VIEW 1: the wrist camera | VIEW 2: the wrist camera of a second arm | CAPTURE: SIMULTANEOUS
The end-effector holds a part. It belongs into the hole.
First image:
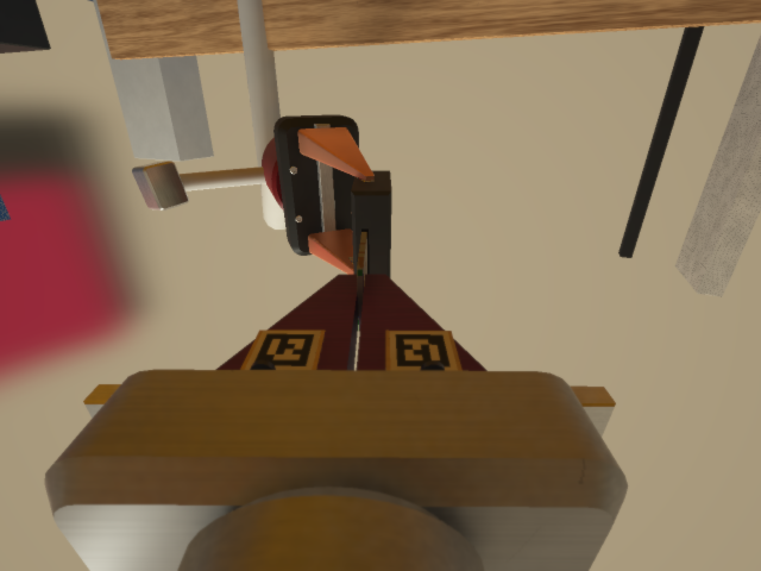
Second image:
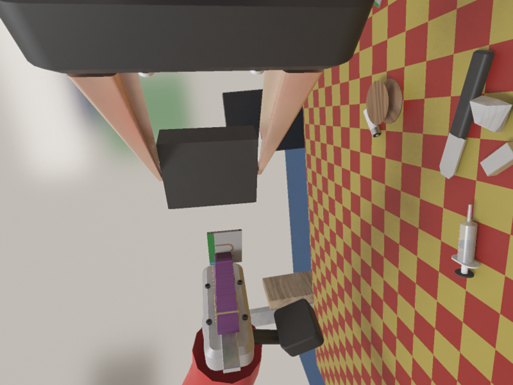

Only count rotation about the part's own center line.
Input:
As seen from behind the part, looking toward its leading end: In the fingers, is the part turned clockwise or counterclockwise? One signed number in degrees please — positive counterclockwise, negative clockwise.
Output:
0
